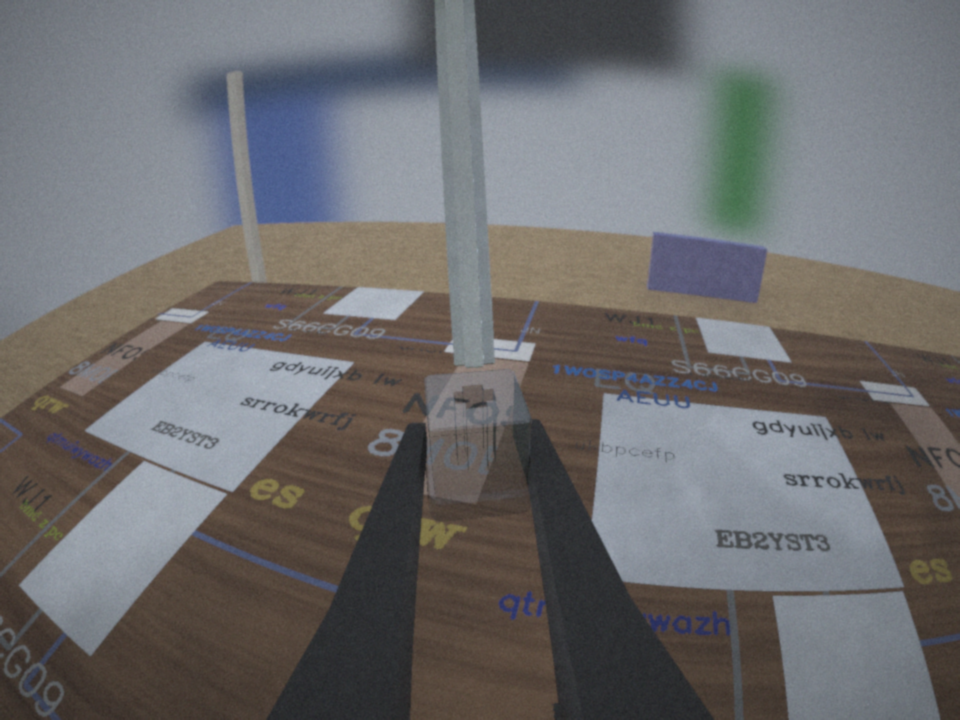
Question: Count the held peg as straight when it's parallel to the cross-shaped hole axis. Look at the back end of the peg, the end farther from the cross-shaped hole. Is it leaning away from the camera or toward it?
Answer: Away

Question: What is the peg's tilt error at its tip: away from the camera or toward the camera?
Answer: The tip is off by 18° toward the camera.

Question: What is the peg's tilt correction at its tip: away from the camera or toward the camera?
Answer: The tip needs 18° away from the camera.

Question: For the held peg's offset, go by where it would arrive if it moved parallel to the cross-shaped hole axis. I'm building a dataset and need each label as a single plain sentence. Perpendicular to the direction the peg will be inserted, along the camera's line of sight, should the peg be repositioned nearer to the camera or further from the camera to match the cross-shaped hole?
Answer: It should be repositioned further from the camera.

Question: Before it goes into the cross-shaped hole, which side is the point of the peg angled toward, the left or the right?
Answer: It's angled toward the right.

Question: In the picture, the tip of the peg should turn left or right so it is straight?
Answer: left

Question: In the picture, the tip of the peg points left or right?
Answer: right
